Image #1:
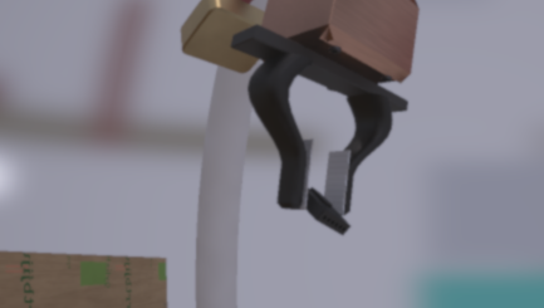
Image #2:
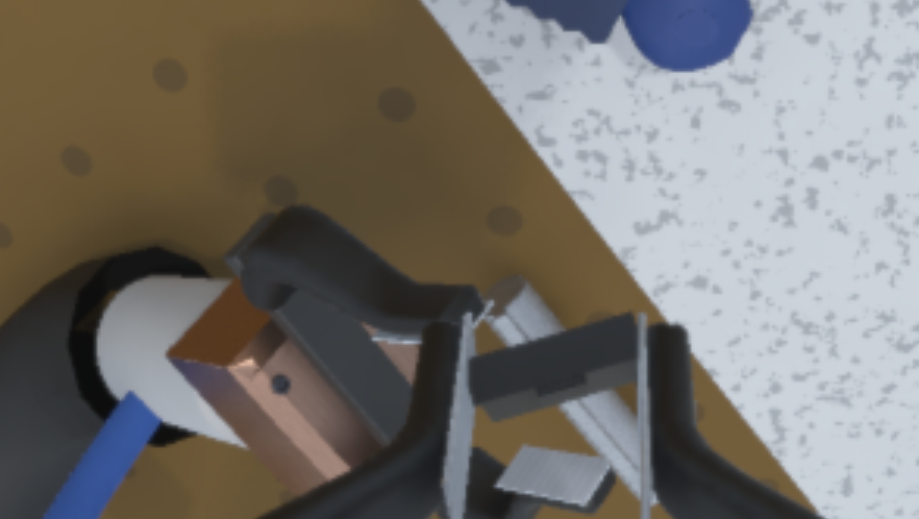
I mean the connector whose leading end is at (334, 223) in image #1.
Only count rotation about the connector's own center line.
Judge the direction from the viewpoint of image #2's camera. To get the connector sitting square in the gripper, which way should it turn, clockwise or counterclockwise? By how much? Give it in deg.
Clockwise, 17 degrees
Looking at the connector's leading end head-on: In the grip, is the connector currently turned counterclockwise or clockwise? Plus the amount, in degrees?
Clockwise, 17 degrees
